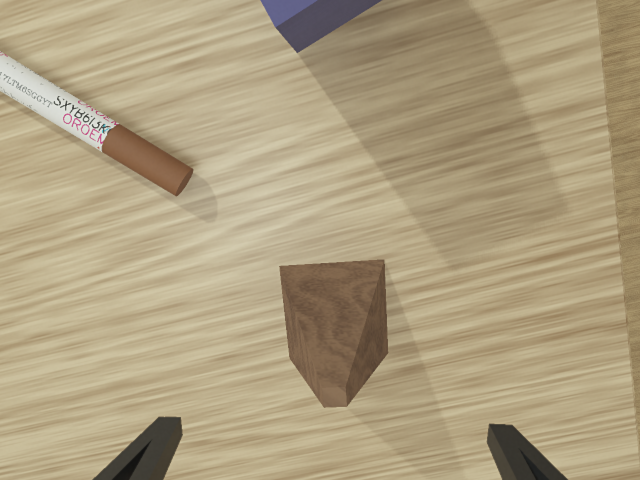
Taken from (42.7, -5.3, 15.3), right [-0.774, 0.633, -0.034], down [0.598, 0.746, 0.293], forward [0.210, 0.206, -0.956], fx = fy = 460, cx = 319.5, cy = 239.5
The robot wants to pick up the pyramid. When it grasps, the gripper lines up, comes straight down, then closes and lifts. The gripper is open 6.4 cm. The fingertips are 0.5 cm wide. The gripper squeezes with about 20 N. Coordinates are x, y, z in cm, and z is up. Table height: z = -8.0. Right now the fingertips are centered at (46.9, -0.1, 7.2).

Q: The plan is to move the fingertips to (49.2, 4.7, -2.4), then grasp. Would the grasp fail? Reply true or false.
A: false

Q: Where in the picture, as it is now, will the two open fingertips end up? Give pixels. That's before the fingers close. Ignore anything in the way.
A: (291, 378) and (437, 380)

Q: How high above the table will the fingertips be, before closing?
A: 5.6 cm

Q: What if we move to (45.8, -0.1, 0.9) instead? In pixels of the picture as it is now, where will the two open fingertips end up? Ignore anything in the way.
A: (266, 281) and (457, 283)
